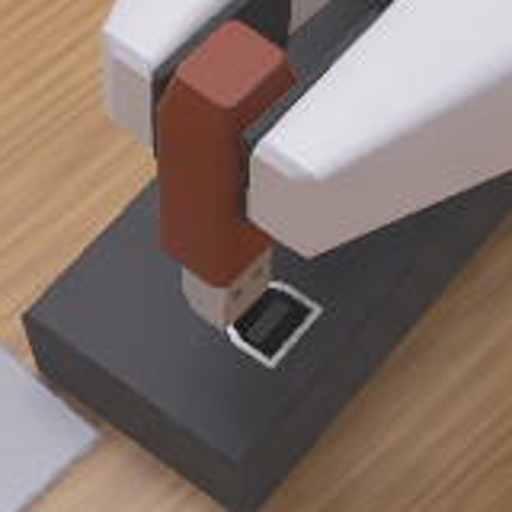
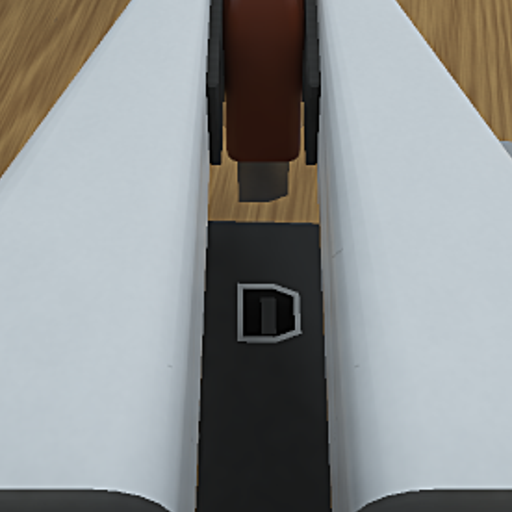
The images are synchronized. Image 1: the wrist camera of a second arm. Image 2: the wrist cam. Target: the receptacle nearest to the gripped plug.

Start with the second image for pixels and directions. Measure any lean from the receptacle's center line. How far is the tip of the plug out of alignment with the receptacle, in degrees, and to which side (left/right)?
3 degrees, right
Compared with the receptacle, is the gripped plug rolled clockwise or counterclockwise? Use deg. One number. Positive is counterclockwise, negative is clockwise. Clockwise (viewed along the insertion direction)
-1
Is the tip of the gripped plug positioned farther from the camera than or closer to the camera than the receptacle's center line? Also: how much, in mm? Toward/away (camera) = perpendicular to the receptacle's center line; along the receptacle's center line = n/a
8.2 mm farther
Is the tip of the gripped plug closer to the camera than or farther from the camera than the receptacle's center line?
Farther
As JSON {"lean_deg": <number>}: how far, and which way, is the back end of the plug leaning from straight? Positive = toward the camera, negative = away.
{"lean_deg": 5}
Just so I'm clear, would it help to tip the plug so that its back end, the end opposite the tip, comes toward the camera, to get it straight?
No
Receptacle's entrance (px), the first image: (267, 318)
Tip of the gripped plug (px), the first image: (222, 292)
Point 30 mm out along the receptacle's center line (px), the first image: (250, 186)
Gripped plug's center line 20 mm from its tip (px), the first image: (225, 192)
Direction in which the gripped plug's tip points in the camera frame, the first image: [-0.03, 0.62, 0.78]
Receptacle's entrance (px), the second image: (268, 312)
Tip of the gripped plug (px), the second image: (263, 180)
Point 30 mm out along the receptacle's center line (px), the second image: (281, 178)
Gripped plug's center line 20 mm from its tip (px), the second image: (263, 90)
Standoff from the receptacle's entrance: 20.1 mm
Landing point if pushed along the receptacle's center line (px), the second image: (256, 266)
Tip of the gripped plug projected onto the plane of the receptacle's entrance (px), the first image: (235, 375)
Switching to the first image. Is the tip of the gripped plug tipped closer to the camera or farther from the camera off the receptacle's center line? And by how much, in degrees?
1 deg closer
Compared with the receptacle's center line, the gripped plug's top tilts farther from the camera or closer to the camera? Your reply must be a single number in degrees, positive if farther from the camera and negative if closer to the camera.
+1
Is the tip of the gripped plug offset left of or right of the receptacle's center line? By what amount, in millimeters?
4.9 mm left
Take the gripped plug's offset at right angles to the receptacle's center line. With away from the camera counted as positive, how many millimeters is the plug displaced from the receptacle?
-7.1 mm
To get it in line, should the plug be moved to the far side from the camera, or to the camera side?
To the far side from the camera, 7.1 mm.
